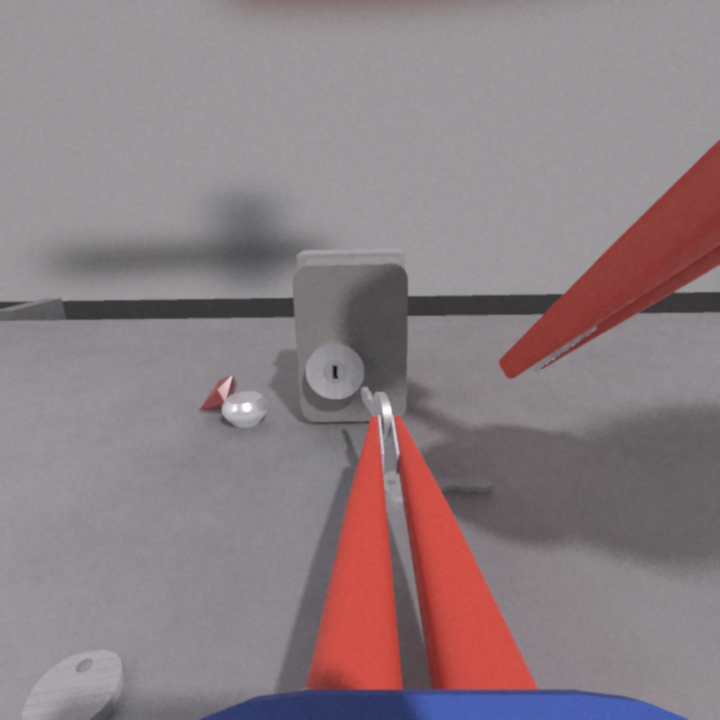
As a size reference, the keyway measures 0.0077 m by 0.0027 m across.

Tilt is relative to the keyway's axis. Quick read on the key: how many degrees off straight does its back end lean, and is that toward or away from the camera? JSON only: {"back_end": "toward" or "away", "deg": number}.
{"back_end": "toward", "deg": 4.9}

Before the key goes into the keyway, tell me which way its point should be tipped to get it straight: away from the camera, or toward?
Toward

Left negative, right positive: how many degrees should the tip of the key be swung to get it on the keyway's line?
10.7°

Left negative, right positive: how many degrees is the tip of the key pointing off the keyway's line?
-10.7°

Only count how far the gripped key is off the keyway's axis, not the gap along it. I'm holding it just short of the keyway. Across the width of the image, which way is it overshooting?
To the right.

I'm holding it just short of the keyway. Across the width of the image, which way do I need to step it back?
To the left.

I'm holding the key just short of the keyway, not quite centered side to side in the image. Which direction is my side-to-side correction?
Leftward.

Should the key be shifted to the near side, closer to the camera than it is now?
Yes

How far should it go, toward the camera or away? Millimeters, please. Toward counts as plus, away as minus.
+1.1 mm
